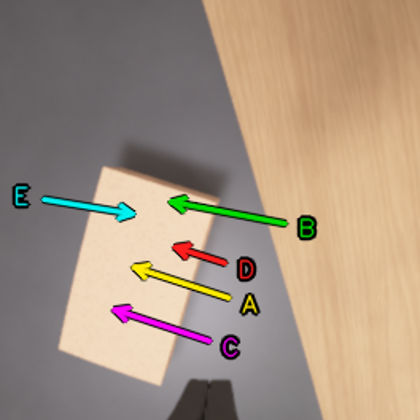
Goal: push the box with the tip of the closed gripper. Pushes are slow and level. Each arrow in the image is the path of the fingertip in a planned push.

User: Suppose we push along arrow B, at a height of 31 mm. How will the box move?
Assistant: It slides, and turns counterclockwise by about 20° (seen from above).
